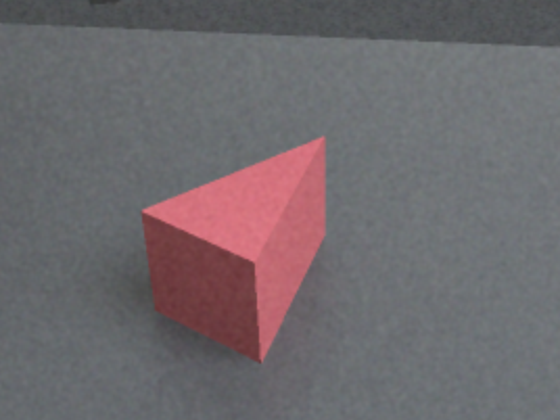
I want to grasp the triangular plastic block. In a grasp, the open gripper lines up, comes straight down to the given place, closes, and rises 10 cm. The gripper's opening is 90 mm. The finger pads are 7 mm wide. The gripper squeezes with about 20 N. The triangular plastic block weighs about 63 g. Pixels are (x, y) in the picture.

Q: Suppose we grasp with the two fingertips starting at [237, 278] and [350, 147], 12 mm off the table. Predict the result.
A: A finger hits the triangular plastic block on the way in.
